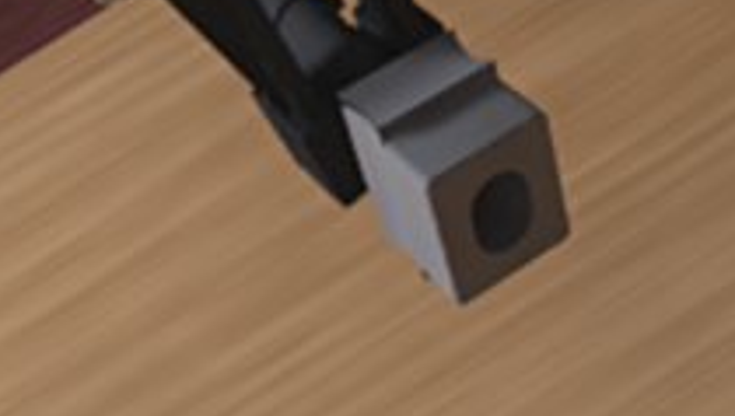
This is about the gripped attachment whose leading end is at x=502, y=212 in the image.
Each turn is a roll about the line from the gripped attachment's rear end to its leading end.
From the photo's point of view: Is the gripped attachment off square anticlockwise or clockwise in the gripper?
clockwise

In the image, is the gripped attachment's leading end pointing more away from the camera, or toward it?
toward
